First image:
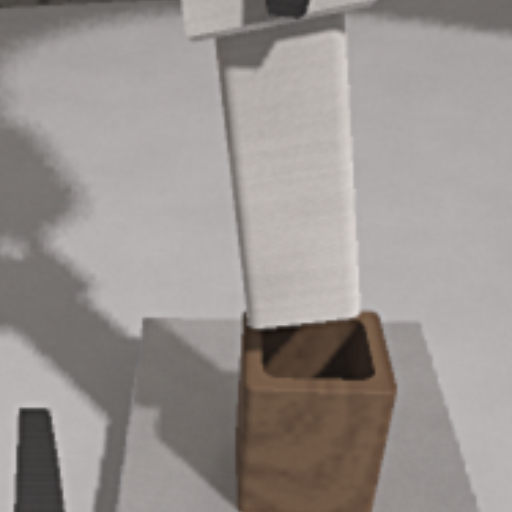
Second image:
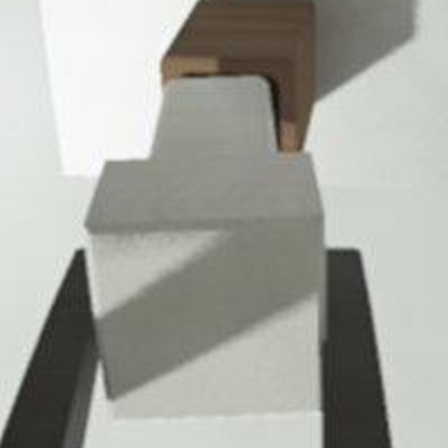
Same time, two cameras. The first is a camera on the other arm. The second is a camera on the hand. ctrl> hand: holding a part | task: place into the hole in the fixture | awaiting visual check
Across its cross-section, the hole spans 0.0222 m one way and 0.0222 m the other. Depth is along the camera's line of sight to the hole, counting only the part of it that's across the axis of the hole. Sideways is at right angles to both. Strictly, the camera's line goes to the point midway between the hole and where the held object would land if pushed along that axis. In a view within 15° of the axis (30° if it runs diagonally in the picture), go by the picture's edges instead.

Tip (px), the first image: (300, 302)
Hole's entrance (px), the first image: (314, 346)
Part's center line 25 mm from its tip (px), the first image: (290, 182)
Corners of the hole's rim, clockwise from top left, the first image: (259, 316), (363, 318), (377, 380), (262, 377)
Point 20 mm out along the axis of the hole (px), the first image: (325, 264)
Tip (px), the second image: (217, 128)
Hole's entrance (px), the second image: (229, 120)
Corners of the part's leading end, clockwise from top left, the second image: (162, 79), (268, 75), (270, 174), (168, 178)
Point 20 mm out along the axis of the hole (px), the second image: (211, 166)
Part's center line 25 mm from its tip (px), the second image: (215, 173)
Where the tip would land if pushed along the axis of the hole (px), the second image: (227, 103)
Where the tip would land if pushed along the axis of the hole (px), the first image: (295, 347)
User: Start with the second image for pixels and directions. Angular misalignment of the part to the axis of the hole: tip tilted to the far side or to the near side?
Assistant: Far side
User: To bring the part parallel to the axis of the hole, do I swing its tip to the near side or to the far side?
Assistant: Near side
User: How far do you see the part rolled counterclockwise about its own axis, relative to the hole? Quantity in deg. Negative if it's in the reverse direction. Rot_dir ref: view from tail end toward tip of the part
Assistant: 0
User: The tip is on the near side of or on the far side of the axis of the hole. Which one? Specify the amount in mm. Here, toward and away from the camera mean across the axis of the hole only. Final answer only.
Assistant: 3.6 mm to the near side
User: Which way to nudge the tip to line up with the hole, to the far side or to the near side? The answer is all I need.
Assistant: Far side
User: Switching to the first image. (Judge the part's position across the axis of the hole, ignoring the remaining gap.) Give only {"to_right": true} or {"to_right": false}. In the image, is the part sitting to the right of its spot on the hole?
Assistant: {"to_right": false}
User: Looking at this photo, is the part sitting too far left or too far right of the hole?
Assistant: It's sitting too far left.
